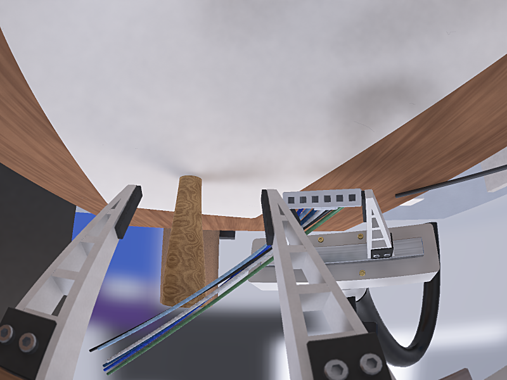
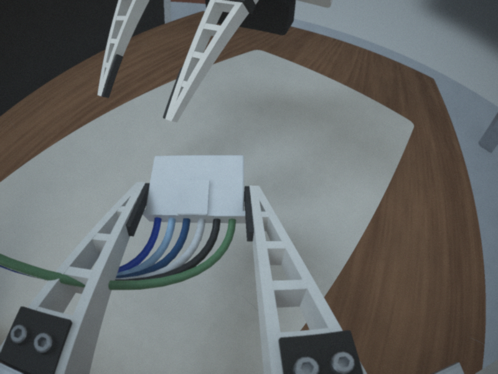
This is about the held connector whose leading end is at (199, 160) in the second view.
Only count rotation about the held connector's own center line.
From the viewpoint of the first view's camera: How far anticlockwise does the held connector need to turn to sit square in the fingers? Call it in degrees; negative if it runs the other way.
4
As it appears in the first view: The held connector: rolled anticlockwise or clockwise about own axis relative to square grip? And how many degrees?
4° clockwise
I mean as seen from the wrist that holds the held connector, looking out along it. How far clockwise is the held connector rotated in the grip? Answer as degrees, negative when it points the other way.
-4
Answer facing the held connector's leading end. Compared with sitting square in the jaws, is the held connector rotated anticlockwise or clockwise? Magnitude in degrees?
4° clockwise
